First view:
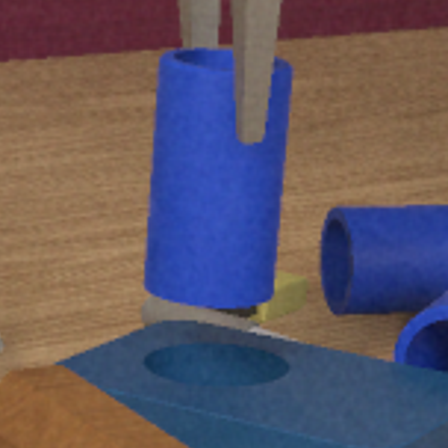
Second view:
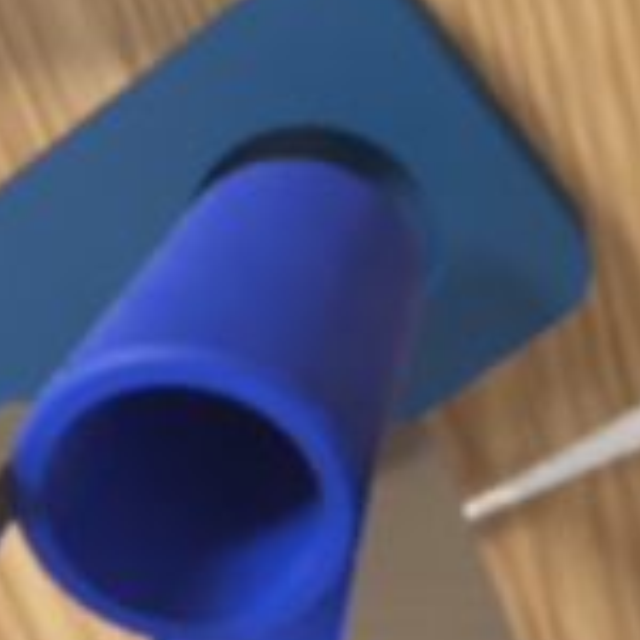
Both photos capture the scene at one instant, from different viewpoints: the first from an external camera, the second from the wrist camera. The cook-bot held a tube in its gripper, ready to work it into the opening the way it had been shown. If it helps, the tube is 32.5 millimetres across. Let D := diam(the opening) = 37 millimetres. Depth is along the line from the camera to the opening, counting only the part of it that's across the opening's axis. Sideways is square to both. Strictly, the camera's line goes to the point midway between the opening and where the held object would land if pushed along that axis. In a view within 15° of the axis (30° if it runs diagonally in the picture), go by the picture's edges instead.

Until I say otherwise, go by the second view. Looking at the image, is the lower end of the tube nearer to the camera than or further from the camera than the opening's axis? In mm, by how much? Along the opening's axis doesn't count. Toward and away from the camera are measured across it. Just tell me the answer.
nearer, 2.8 mm

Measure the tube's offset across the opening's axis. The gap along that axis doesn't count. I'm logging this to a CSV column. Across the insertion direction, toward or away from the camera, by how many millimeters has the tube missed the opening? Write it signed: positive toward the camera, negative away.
2.8

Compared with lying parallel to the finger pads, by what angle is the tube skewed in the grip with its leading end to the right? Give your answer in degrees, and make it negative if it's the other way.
3

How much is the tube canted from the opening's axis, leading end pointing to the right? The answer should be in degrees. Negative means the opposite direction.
1

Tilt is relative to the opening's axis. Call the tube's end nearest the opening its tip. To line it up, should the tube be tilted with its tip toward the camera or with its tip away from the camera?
Tilt it 2° with its tip away from the camera.
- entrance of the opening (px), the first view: (216, 364)
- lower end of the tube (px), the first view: (208, 288)
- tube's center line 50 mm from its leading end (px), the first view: (224, 89)
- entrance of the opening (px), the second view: (314, 247)
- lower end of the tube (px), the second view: (300, 277)
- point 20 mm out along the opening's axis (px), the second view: (292, 296)
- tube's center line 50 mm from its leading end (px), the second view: (204, 468)
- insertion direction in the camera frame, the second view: [-0.05, -0.36, 0.93]
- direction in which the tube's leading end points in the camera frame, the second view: [-0.02, -0.39, 0.92]
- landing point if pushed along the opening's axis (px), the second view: (321, 231)
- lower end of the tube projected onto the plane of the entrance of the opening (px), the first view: (205, 363)

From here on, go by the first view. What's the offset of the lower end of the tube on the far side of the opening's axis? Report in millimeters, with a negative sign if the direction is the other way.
0.1

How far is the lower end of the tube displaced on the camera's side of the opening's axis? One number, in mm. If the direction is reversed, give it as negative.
-0.1
